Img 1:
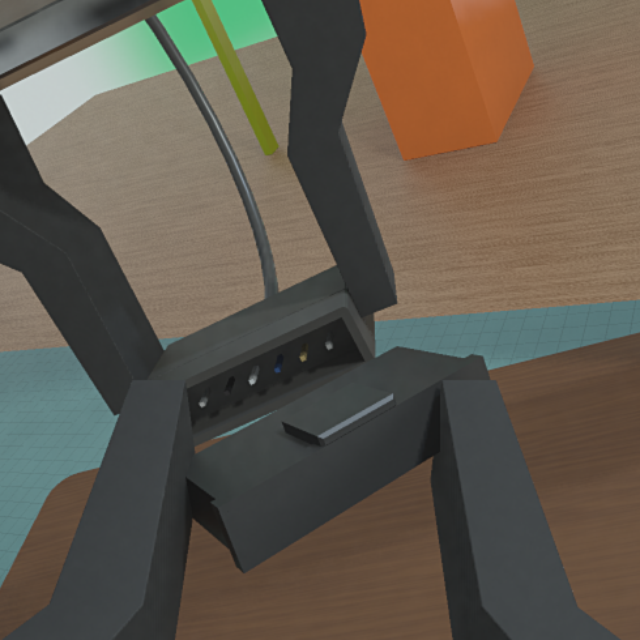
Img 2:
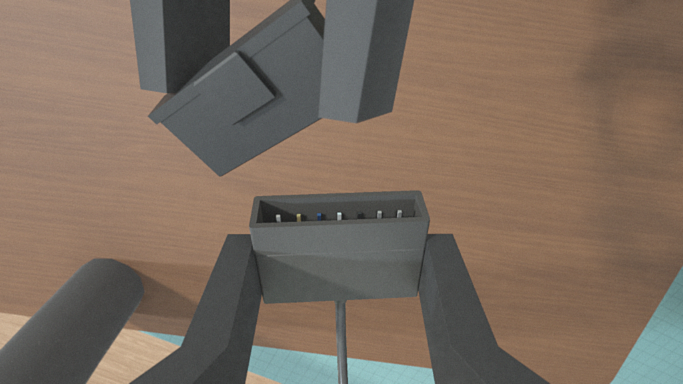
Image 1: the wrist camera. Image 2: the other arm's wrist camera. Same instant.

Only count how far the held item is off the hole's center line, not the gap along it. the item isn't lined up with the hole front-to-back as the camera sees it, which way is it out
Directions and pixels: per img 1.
forward, toward the camera
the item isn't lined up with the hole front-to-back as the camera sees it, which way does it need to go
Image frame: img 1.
back, away from the camera
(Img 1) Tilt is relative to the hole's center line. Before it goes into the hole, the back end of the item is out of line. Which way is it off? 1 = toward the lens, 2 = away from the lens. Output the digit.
1
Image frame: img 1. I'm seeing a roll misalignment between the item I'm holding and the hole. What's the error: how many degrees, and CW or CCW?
9° CW
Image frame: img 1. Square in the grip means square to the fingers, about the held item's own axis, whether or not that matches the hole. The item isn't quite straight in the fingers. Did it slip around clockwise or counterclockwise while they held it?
It slipped around counterclockwise, 21 degrees.
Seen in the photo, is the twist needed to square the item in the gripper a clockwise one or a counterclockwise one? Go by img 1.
It's a clockwise twist.
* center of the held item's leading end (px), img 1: (300, 426)
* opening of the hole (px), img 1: (250, 386)
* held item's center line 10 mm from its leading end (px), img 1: (341, 443)
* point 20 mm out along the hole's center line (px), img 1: (228, 455)
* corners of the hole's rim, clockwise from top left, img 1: (140, 410), (341, 317), (365, 361), (165, 450)
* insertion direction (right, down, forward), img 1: [0.07, -0.28, 0.96]
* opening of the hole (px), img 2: (339, 208)
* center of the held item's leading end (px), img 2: (288, 130)
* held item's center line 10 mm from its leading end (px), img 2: (250, 87)
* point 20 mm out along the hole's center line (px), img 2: (338, 120)
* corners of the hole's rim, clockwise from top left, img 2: (259, 199), (415, 194), (423, 216), (256, 223)
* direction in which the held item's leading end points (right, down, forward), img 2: [0.57, 0.65, 0.51]
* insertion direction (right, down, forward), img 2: [0.00, 0.79, 0.62]
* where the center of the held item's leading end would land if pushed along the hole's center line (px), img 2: (295, 206)
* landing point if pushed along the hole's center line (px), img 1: (309, 367)
